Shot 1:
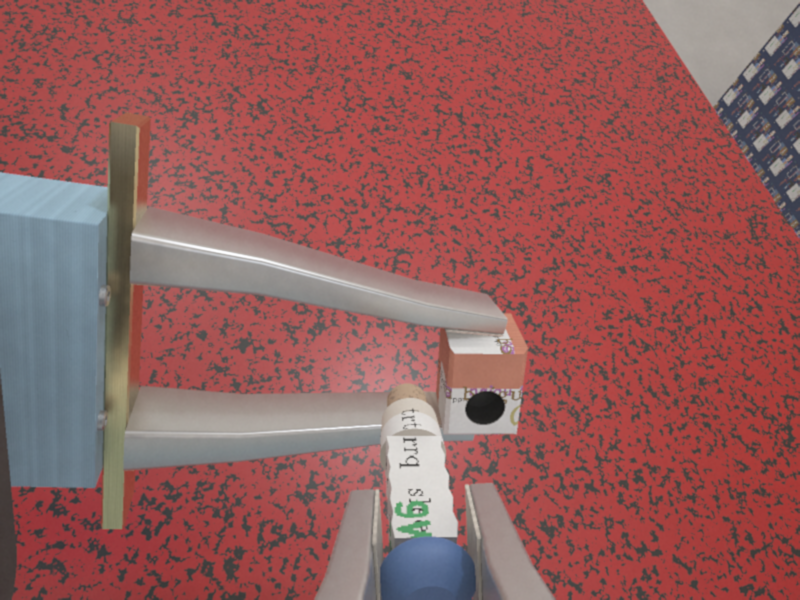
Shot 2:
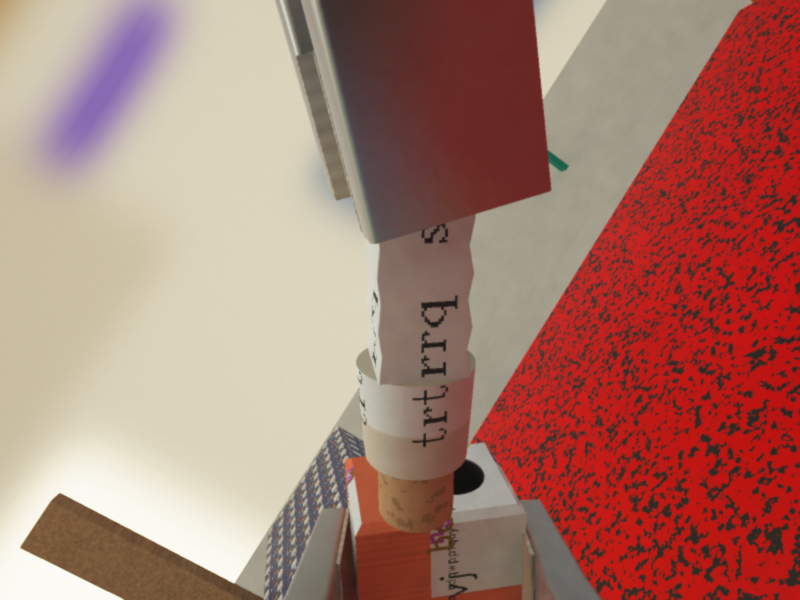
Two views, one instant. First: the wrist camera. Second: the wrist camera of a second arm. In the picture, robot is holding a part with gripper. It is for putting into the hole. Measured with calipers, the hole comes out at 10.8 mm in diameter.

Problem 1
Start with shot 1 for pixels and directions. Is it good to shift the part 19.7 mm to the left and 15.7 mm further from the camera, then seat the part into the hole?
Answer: Not yet. That move goes the wrong way. Shift the part 19.7 mm to the right and 15.7 mm further from the camera. Then push it straight in.
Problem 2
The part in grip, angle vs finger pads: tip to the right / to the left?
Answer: Left
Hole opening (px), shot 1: (485, 408)
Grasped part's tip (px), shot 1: (406, 399)
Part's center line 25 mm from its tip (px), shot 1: (414, 466)
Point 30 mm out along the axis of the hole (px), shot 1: (507, 481)
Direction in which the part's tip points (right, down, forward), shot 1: [-0.06, -0.42, 0.90]
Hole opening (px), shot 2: (452, 475)
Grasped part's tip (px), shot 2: (415, 508)
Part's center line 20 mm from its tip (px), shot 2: (415, 370)
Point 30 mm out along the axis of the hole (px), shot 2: (452, 316)
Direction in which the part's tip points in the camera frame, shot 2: [0.01, 0.95, 0.31]
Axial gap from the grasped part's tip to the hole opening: 12.1 mm
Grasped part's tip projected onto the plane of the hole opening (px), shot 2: (417, 581)
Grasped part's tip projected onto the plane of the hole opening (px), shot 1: (404, 374)
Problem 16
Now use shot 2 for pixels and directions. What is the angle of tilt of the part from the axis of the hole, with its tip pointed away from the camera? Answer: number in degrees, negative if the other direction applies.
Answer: -1.0
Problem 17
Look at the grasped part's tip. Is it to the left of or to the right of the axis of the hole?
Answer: Left
